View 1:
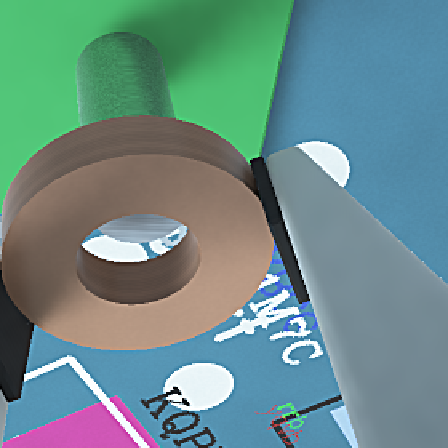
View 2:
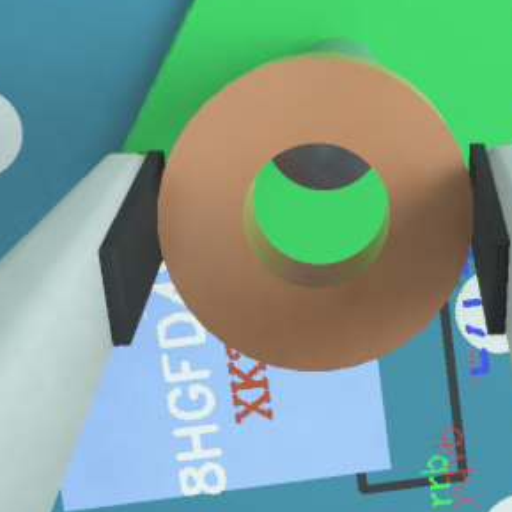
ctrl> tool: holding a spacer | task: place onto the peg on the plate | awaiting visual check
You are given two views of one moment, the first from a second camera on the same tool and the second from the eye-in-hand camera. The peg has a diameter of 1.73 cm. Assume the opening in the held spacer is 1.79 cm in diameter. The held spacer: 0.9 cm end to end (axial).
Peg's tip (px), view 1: (140, 202)
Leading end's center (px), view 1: (132, 219)
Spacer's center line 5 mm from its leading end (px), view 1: (135, 243)
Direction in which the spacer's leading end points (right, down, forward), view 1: [-0.09, -0.63, 0.77]
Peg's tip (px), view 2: (324, 132)
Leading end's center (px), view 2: (320, 197)
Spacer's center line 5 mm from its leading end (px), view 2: (318, 207)
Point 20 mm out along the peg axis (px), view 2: (314, 172)
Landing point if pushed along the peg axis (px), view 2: (325, 173)
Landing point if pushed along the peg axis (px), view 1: (125, 175)
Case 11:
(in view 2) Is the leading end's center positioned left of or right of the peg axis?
Right
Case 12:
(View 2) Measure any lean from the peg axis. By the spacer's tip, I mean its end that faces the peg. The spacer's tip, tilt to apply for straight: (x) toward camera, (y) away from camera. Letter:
x
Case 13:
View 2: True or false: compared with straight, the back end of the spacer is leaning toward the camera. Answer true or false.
true
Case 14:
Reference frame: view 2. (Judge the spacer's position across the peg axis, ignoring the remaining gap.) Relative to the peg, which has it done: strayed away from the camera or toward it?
away
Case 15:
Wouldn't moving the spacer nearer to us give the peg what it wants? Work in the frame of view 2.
Yes
